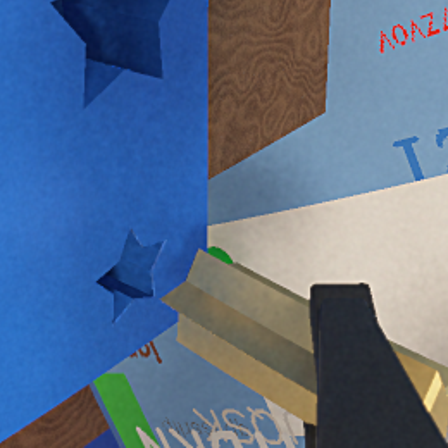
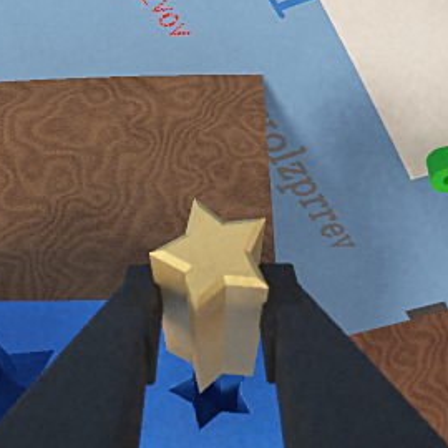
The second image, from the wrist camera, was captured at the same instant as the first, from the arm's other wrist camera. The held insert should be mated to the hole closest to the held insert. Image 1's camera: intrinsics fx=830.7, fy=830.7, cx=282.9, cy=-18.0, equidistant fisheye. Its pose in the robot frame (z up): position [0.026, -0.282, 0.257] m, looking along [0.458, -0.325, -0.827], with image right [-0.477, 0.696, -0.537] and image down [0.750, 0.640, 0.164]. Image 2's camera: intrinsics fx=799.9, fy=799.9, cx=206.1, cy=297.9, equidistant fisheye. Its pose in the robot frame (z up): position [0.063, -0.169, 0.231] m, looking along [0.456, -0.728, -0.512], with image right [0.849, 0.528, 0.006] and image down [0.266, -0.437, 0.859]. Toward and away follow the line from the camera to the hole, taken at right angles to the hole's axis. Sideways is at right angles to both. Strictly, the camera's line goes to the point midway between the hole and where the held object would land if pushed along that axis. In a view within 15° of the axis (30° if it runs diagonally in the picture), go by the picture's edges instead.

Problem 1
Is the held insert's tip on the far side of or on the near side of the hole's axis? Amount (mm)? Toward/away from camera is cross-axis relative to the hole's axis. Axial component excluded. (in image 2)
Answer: 3.3 mm to the far side

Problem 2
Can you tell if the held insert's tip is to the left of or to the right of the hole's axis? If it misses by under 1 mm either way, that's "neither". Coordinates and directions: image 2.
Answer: neither

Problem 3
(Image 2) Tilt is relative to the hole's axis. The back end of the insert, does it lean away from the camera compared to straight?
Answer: No

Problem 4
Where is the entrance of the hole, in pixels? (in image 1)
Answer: (132, 275)

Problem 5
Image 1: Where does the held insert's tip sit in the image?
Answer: (195, 291)

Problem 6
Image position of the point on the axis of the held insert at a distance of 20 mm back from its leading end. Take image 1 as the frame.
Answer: (269, 335)

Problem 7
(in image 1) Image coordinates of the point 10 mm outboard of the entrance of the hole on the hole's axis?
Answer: (171, 292)

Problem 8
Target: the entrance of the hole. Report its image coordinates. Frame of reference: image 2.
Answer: (213, 389)

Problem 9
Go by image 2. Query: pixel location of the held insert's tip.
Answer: (214, 351)

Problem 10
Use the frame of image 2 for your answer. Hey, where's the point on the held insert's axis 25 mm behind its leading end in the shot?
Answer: (214, 314)

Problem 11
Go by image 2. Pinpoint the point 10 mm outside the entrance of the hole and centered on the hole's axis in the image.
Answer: (213, 371)

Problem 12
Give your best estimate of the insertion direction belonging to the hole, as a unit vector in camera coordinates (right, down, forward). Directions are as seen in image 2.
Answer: [0.01, 0.51, 0.86]

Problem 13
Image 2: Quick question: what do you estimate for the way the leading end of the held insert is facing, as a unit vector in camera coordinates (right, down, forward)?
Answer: [0.01, 0.35, 0.94]

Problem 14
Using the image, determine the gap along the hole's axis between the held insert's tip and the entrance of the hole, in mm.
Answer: 13.6

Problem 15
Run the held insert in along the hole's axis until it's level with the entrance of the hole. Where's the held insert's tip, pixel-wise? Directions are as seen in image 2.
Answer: (214, 376)

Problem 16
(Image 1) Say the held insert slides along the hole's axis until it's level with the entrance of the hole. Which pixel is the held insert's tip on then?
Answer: (143, 269)

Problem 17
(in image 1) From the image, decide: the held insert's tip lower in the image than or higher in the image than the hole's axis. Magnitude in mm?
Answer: 2.0 mm higher

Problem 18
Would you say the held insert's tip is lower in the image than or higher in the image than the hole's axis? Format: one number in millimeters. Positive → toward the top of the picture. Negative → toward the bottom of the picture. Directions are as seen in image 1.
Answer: 2.0
